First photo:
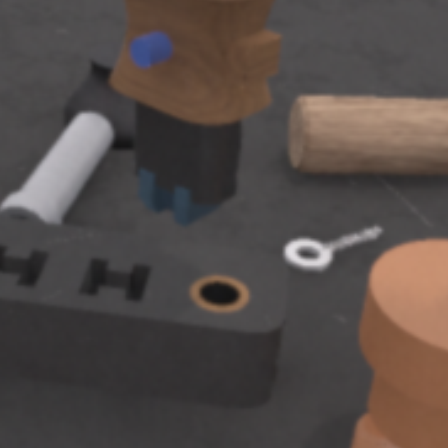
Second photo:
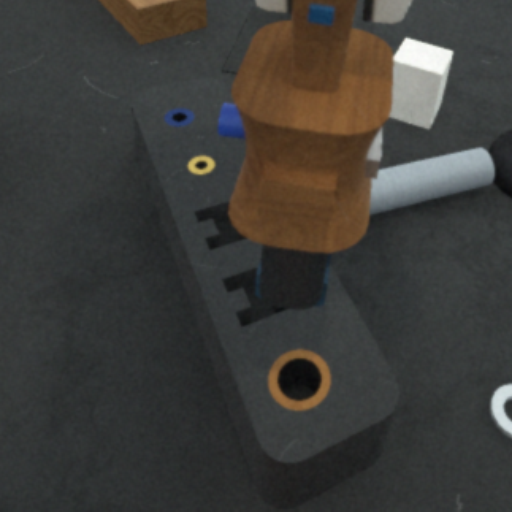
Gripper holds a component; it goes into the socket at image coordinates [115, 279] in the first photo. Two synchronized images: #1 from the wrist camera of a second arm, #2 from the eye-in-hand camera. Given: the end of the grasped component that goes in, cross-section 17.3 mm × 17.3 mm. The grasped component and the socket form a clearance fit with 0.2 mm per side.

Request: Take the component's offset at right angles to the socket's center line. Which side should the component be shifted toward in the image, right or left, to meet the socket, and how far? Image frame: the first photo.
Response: Left, 17.2 mm
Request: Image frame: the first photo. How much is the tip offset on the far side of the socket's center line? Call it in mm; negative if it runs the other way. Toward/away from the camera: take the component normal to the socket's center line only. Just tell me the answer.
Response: 0.2
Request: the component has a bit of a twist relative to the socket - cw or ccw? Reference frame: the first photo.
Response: cw
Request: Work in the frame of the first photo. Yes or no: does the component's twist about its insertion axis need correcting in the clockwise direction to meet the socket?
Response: No
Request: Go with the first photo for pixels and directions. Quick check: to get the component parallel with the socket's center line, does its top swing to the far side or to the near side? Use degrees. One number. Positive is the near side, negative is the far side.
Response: 2.0
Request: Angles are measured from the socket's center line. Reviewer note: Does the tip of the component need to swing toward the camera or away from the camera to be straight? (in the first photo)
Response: The tip needs to swing 2.0° away from the camera.
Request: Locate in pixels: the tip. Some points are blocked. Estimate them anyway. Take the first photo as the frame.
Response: [182, 209]
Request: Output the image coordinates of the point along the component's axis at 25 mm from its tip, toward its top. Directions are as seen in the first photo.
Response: [188, 126]
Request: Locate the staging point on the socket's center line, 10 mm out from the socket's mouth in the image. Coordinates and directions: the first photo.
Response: [117, 250]
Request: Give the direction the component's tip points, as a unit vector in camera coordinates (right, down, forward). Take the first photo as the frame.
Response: [-0.10, 0.86, 0.49]
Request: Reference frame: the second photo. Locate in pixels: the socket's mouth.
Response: [259, 292]
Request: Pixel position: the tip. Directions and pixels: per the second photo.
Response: [294, 282]
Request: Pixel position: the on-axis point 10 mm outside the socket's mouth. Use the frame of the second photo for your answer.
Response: [260, 271]
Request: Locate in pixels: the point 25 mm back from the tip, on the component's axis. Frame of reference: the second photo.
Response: [301, 214]
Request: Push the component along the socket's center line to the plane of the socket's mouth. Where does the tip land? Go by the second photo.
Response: [289, 335]
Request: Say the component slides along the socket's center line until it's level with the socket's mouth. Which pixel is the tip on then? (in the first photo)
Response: [176, 282]
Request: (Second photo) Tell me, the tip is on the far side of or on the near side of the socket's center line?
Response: near side
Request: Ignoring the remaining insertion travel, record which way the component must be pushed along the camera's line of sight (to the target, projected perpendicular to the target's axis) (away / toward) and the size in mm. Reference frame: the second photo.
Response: Away, 14.4 mm
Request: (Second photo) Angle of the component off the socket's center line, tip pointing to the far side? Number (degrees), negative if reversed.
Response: -1.7
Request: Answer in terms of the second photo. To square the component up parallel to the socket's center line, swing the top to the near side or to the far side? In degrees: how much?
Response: 1.7° to the near side
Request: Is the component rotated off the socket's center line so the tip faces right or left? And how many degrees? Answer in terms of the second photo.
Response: 1.3° left
